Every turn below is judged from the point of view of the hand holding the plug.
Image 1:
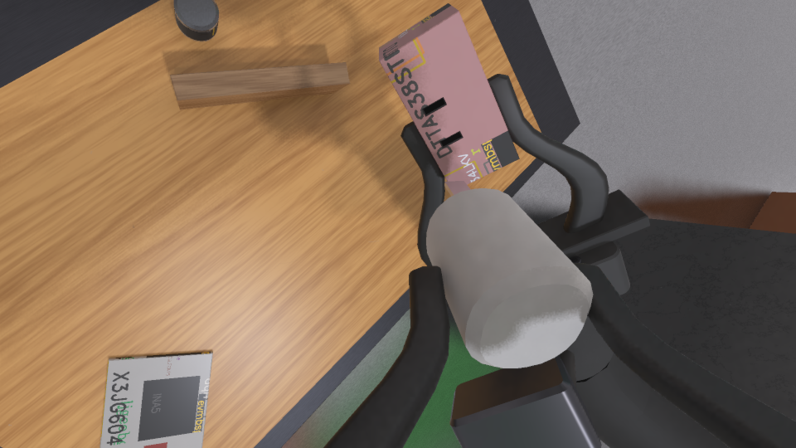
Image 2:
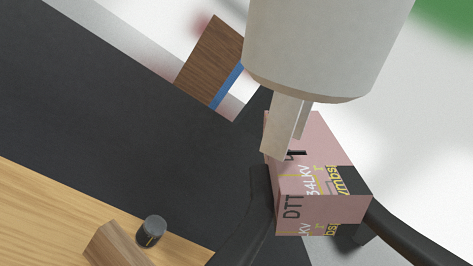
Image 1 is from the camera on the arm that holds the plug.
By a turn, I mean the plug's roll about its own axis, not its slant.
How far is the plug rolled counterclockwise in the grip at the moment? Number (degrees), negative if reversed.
-3.1
